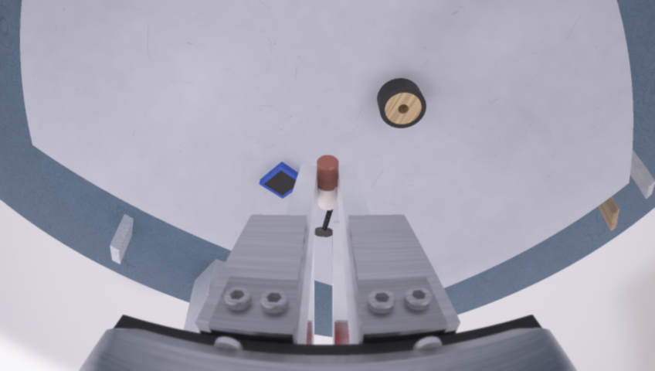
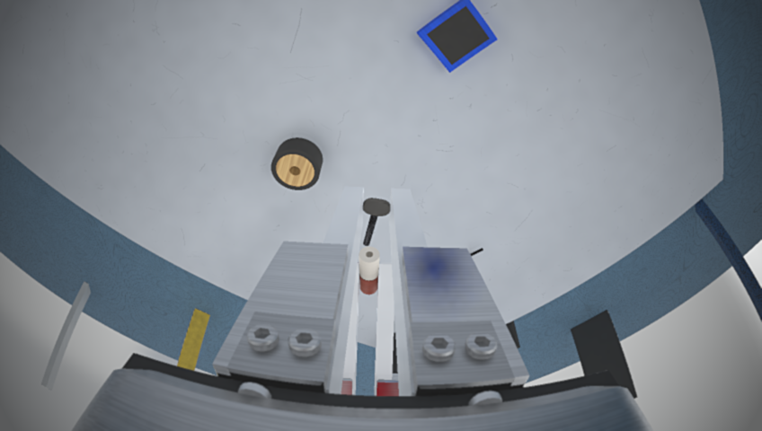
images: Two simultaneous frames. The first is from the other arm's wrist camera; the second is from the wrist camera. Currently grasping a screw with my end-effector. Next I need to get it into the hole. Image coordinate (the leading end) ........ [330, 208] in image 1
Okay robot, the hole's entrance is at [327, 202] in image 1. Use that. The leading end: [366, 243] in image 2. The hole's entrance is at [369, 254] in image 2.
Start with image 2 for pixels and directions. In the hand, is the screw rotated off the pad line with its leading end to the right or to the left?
left

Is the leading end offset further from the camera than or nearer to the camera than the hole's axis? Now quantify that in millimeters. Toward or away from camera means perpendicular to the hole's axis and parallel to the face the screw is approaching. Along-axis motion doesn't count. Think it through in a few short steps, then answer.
Image 2: leading end at [366, 243], hole at [369, 254]
Image 1: leading end at [330, 208], hole at [327, 202]
Let g be the gap along the axis, d the offset away from image 2's camera, and s the offset to the right in image 2
s ≈ -1.9 mm
In image 2 it looks 6.0 mm out along the axis: 0.63 g + 0.78 d + 0.01 s = 6.0
In image 1 it looks 3.9 mm out along the axis: 0.62 g - 0.79 d - 0.03 s = 3.9
Solving: g = 7.9 mm, d = 1.3 mm
Final answer: further, 1.3 mm

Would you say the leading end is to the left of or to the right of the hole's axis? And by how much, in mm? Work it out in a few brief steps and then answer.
Leading end at [366, 243], hole at [369, 254]
Gap along the axis ≈ 7.9 mm
Pushed straight in, it lands at [366, 252]
Its miss has a component of 3.2 px to the left
Scale that way ≈ 1.7 px/mm
Offset = 3.2 / 1.7 = 1.9 mm
Final answer: left, 1.9 mm

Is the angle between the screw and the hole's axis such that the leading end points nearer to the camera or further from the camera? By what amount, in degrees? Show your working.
If it were straight, the screw would be seen about 41° from end-on
It's seen about 40° from end-on
Its back end leans 41 - 40 = 1° nearer to the camera, so its leading end points further from the camera
Final answer: further, 1°

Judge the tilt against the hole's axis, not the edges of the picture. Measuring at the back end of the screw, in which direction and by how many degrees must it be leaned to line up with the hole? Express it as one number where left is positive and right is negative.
+10°

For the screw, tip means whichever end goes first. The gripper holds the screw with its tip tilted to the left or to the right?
The tip is tilted to the left.
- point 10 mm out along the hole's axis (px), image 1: [327, 211]
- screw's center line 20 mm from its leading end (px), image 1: [325, 225]
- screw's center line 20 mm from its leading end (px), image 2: [373, 220]
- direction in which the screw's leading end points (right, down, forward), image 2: [-0.21, 0.69, 0.70]
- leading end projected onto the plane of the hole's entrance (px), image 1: [330, 201]
